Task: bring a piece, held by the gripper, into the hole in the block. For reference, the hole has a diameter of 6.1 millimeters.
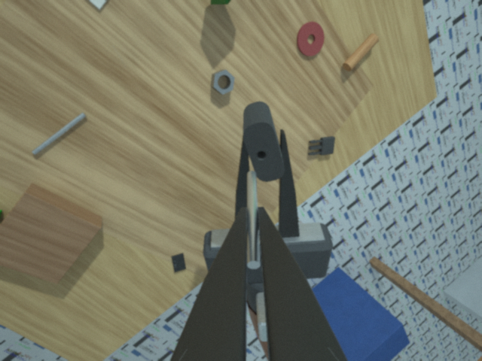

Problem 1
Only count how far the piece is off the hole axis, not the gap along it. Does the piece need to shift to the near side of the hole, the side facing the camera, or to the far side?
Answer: near
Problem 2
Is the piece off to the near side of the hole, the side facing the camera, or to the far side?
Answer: far
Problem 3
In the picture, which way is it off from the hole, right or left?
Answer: left
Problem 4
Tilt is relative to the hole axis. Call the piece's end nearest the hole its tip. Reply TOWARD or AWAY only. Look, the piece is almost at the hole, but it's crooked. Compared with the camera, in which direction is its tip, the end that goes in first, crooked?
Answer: TOWARD
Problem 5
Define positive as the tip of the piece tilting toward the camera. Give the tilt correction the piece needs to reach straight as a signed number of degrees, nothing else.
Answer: -3
